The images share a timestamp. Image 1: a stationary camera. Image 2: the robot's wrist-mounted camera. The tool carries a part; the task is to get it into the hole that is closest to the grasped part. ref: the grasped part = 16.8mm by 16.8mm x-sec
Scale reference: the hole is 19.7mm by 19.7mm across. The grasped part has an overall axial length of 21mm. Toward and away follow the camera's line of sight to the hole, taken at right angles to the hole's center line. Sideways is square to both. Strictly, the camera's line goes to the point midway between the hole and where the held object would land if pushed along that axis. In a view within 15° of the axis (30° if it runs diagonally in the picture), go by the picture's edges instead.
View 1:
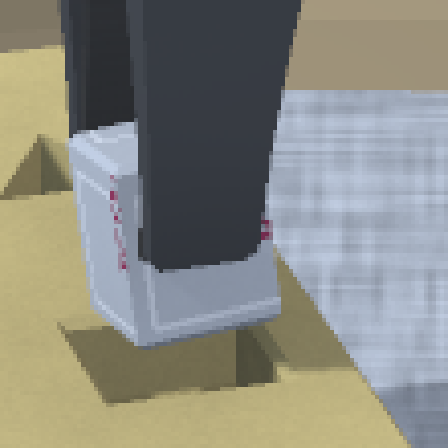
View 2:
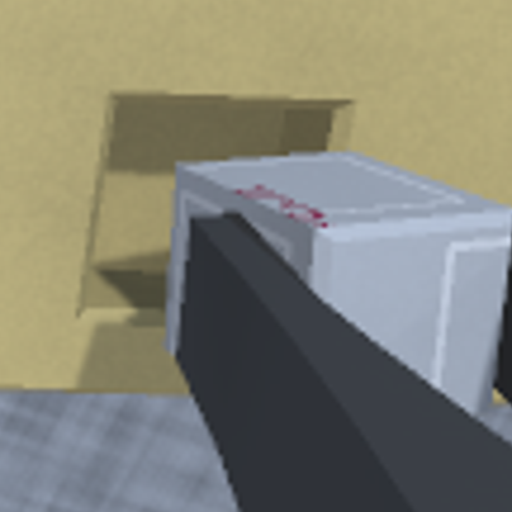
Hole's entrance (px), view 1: (175, 348)
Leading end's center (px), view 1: (186, 318)
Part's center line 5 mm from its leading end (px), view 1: (180, 275)
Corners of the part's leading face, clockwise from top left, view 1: (102, 315), (227, 286), (272, 320), (144, 350)
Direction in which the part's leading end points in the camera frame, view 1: [0.14, 0.91, 0.40]
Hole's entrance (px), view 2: (212, 215)
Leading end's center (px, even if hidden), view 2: (251, 246)
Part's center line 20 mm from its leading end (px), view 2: (403, 324)
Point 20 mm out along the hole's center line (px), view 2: (311, 306)
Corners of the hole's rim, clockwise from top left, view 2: (120, 105), (341, 113), (300, 319), (89, 312)
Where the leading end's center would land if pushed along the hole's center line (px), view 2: (242, 238)
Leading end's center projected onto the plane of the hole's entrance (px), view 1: (186, 334)
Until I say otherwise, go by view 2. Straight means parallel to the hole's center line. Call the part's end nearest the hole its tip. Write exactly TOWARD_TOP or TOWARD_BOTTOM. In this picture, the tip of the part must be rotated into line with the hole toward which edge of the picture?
TOWARD_TOP
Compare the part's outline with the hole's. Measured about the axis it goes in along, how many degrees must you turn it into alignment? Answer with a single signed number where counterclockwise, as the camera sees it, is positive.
-4 degrees
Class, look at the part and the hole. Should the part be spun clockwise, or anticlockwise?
clockwise
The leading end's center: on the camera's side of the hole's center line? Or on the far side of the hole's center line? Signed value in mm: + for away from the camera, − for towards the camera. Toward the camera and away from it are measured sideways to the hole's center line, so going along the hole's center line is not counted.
3.7
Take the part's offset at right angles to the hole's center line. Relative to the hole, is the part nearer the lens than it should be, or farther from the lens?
Farther
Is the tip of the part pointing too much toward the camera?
Yes
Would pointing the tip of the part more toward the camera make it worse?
Yes
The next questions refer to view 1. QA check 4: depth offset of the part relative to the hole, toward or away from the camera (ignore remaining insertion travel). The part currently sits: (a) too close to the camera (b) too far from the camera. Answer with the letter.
b
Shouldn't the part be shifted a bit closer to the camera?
Yes
